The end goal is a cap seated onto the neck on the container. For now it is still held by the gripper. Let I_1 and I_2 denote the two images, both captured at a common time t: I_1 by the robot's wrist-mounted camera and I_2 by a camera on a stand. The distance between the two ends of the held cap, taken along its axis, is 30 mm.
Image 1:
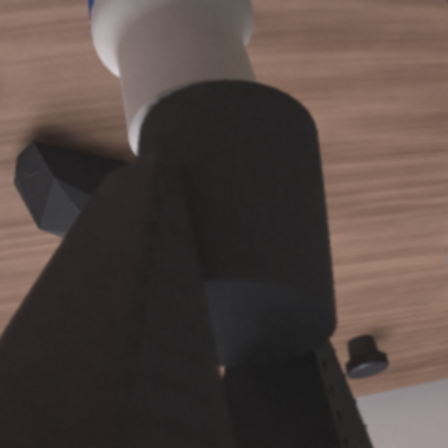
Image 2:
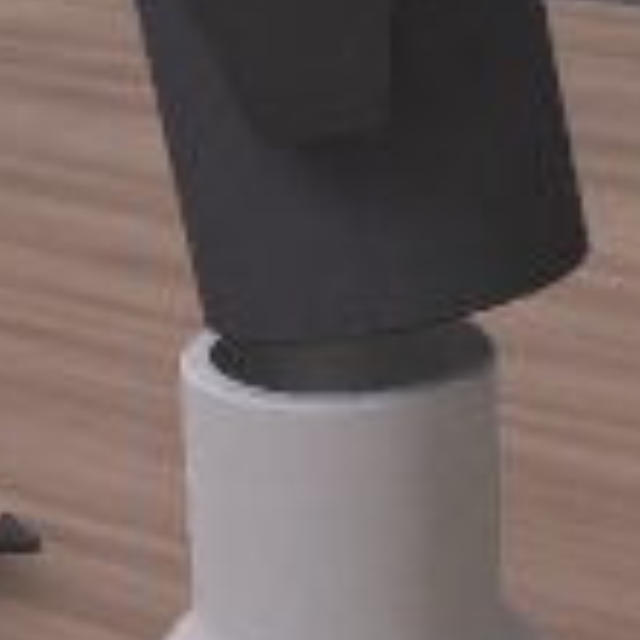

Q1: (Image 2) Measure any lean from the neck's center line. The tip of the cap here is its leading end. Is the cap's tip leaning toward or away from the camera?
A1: It's leaning toward the camera.

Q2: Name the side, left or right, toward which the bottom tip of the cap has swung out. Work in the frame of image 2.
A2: right

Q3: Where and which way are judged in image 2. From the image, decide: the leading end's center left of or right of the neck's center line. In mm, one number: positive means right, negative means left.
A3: 4.1

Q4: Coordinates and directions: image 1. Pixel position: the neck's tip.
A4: (199,132)

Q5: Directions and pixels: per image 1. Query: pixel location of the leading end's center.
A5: (228,141)

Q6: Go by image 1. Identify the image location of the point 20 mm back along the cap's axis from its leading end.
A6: (229,259)

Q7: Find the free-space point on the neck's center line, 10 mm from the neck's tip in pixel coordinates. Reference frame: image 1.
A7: (211,183)

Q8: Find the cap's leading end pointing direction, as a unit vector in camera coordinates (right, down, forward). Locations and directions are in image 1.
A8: [0.04, -0.88, 0.47]

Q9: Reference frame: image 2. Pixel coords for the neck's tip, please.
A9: (337,348)

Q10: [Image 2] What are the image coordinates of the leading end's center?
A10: (396,287)

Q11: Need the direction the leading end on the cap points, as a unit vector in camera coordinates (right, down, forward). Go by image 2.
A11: [0.21, 0.95, 0.23]

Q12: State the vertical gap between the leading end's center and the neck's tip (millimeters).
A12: 4.5

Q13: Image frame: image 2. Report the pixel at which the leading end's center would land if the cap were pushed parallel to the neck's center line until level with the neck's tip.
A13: (397,347)

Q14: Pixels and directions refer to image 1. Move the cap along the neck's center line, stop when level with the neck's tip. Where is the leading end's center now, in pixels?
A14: (222,119)

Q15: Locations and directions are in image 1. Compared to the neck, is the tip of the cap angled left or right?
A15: Right.

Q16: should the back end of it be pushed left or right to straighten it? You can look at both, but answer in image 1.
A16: right

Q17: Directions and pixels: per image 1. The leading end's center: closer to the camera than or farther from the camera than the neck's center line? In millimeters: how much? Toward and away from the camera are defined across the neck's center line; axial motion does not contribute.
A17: 1.5 mm closer

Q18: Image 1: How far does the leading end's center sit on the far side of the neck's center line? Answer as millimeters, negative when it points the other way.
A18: -1.5
